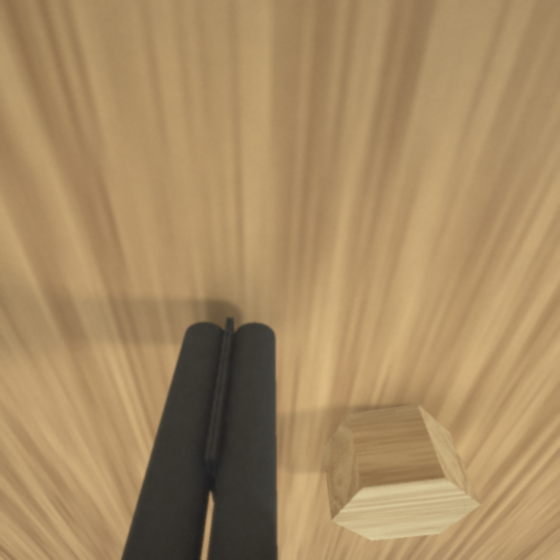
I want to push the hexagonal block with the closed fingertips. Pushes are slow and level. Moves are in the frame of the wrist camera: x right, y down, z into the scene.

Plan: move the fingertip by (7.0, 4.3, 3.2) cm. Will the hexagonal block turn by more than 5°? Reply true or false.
true

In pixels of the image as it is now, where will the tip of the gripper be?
(438, 445)

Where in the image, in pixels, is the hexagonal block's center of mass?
(393, 473)
